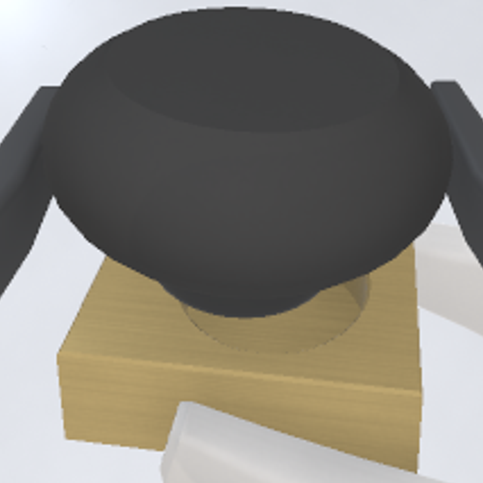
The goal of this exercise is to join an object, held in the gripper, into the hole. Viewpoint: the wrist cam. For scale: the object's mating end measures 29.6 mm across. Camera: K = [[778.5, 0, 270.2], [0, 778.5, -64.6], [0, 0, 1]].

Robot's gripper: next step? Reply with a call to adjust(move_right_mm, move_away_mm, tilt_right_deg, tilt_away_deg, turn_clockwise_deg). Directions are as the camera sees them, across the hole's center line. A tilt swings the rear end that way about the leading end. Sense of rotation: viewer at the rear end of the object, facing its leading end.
adjust(4.9, 4.5, -4, -2, 0)
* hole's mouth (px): (273, 276)
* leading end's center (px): (241, 250)
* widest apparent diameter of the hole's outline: 186 px
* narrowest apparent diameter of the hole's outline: 134 px
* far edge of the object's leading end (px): (242, 196)
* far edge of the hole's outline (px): (271, 216)
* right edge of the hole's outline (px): (366, 274)
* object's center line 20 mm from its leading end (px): (248, 132)
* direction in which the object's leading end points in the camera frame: [-0.06, 0.96, 0.26]
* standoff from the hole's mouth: 8.8 mm
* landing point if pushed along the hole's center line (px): (242, 297)
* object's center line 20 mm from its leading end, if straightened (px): (239, 134)
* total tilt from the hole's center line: 4°
